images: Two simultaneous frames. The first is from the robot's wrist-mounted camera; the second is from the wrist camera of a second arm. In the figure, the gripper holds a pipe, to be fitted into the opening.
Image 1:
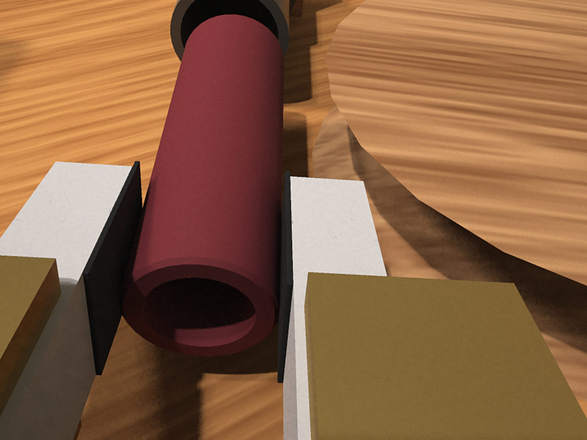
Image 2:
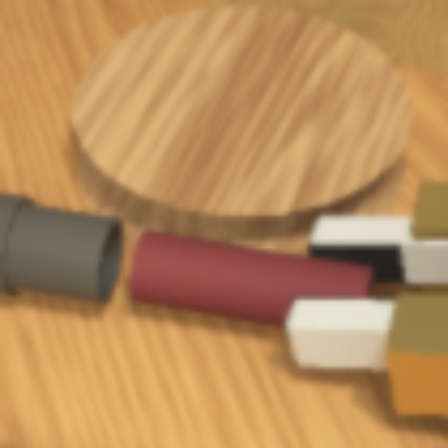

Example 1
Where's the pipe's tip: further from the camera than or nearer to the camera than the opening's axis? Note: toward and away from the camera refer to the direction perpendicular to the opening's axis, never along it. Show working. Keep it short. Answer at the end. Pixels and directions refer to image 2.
Image 2: leading end at (139, 265), opening at (111, 261)
Image 1: leading end at (234, 62), opening at (229, 37)
Let g be the gap along the axis, d the offset away from image 2's camera, and s the offset downward in image 2
s ≈ -0.2 mm
In image 2 it looks 7.9 mm out along the axis: 0.97 g + 0.25 d = 7.9
In image 1 it looks 1.7 mm across the axis (right is positive): 0.77 d - 0.64 s = 1.7
Solving: g = 7.6 mm, d = 2.0 mm
Answer: further
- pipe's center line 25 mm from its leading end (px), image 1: (224, 134)
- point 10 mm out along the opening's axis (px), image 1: (226, 61)
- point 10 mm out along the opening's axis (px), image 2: (146, 267)
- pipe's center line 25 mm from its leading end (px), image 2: (227, 280)
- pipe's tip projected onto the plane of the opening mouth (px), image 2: (113, 261)
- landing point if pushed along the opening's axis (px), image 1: (236, 43)
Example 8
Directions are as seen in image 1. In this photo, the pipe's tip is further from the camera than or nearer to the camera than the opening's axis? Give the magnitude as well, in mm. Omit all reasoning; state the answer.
1.1 mm further
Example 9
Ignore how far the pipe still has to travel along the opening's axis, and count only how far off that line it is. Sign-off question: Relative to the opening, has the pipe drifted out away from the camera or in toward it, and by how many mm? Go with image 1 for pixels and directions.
Out away from the camera, 1.1 mm
